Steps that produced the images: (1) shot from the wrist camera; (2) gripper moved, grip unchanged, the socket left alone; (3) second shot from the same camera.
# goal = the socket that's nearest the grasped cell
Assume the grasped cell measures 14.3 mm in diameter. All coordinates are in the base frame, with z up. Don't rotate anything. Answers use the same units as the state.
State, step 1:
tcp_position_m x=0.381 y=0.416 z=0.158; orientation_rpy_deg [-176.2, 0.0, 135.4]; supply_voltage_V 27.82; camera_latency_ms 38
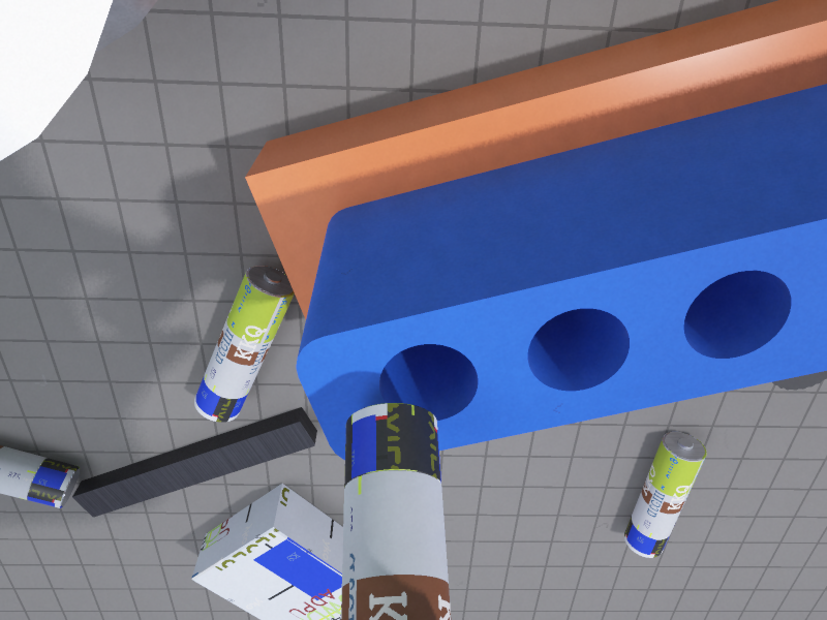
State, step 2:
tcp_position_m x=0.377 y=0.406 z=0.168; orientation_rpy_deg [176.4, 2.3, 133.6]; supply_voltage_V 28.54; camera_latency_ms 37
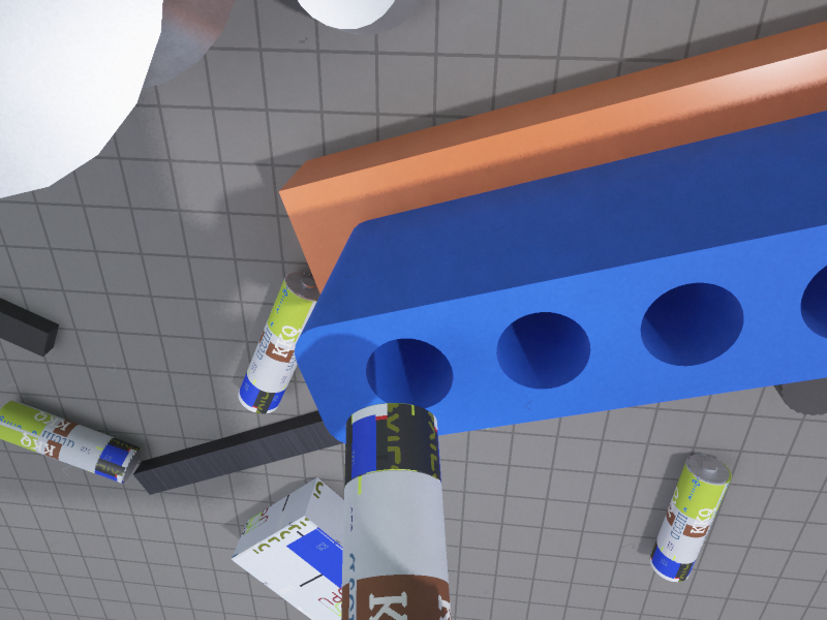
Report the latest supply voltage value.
28.54 V
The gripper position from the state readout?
x=0.377 y=0.406 z=0.168
